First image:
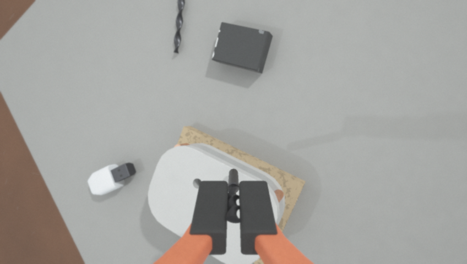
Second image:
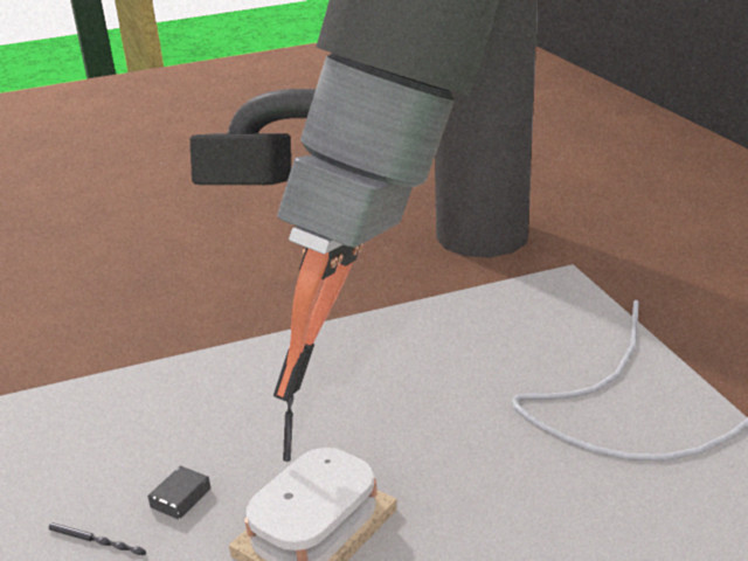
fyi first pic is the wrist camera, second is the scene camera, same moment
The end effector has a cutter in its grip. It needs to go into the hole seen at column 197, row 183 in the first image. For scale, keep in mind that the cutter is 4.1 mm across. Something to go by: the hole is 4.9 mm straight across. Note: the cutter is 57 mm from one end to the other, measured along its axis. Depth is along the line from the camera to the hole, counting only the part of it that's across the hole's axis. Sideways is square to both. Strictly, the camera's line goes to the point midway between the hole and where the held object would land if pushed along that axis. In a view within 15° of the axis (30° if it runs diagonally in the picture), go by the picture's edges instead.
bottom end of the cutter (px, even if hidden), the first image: [233, 173]
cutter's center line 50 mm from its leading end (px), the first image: [233, 210]
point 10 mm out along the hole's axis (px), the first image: [187, 188]
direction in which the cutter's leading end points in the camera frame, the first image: [0.00, -0.08, 1.00]
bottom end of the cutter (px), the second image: [286, 460]
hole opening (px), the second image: [288, 496]
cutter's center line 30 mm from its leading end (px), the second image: [289, 403]
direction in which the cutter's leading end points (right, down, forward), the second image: [-0.06, 0.98, 0.20]
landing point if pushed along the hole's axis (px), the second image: [287, 467]
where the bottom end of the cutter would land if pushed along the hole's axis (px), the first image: [236, 171]
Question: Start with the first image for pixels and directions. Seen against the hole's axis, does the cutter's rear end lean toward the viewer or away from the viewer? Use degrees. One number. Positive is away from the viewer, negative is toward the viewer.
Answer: -17
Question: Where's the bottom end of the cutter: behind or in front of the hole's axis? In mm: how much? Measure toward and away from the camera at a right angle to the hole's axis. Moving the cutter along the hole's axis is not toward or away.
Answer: in front, 21 mm
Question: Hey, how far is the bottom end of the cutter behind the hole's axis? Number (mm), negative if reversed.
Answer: -21
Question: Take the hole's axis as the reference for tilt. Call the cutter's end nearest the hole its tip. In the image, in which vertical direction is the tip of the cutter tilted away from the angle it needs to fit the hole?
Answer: Up
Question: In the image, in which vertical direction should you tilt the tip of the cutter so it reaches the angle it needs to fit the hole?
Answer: Down
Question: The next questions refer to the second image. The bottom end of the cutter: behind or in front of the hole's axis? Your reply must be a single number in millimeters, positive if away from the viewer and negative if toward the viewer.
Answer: 21
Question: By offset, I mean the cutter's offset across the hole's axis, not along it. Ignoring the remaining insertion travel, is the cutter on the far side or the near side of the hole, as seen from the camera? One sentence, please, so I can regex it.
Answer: It is on the far side.
